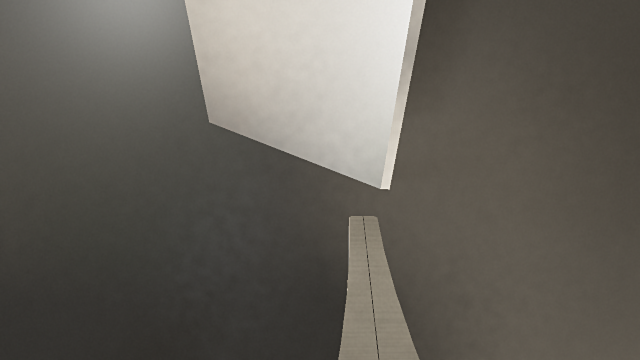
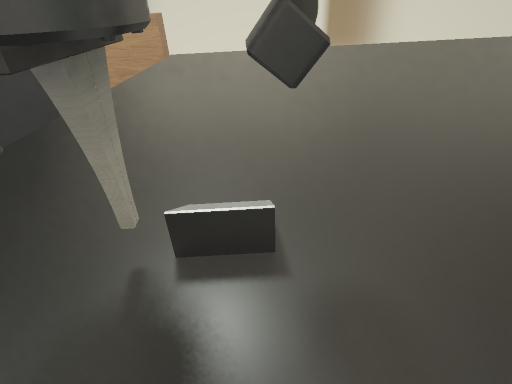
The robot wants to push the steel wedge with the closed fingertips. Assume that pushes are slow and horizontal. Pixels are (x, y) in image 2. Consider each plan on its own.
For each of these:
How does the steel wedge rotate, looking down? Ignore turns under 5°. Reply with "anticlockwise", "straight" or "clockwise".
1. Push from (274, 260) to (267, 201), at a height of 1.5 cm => anticlockwise
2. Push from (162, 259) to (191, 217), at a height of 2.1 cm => clockwise
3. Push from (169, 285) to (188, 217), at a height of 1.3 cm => clockwise
